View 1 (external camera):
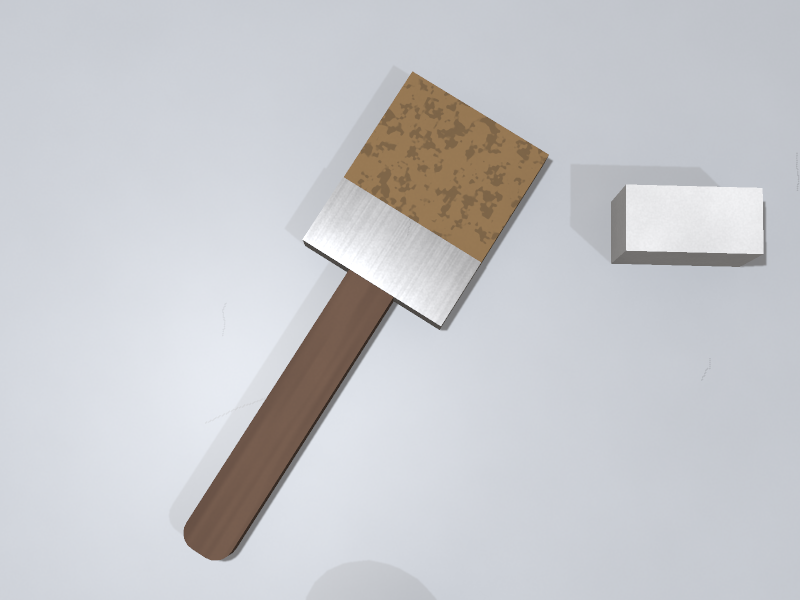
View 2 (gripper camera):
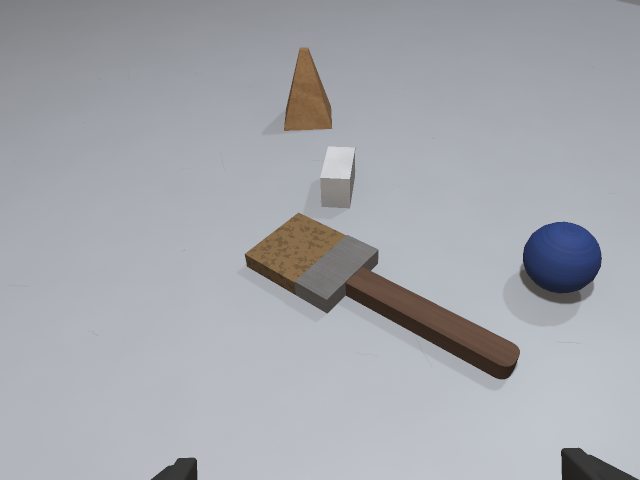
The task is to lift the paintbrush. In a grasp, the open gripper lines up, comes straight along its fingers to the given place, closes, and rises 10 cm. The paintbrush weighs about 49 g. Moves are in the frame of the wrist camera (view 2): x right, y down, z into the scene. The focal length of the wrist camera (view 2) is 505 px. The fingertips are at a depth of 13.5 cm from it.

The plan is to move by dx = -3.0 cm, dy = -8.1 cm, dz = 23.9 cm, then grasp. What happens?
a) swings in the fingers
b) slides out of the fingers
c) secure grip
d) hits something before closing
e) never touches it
b

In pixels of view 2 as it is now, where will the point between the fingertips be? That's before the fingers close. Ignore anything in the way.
[299, 213]

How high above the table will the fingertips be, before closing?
1.1 cm
